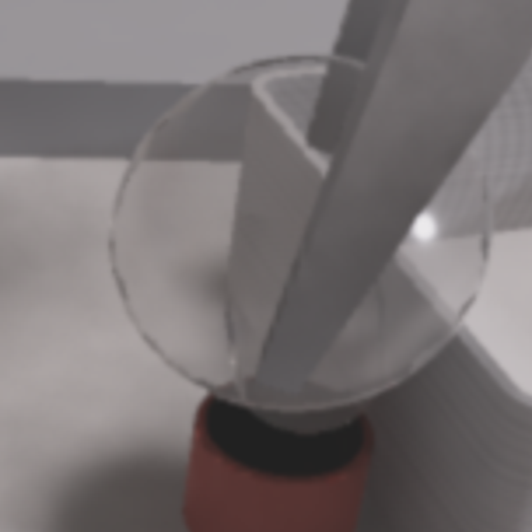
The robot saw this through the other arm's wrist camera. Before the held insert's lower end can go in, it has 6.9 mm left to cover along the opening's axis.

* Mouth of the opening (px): (284, 426)
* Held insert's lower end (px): (309, 373)
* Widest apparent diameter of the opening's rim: 162 px
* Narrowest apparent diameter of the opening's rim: 96 px
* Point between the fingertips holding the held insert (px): (300, 250)
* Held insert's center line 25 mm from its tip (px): (301, 278)
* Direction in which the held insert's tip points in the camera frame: [0.19, 0.55, 0.82]
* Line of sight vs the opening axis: 53.1°
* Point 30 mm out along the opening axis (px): (310, 277)
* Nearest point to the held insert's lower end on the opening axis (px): (289, 394)
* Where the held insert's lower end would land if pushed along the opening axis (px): (304, 405)
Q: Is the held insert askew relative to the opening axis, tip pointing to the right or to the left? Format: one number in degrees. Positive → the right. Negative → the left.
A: 9.3
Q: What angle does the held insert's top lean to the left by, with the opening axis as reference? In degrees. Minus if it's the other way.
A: 9.3
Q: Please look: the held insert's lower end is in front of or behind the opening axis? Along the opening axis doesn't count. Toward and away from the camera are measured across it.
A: Behind
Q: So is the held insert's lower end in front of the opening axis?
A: No
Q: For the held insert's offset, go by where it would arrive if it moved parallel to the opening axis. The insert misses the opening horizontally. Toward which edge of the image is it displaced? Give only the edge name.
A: right
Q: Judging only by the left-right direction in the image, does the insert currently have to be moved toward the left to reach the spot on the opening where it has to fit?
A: Yes
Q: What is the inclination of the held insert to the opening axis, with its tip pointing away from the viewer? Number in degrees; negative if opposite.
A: 18.8
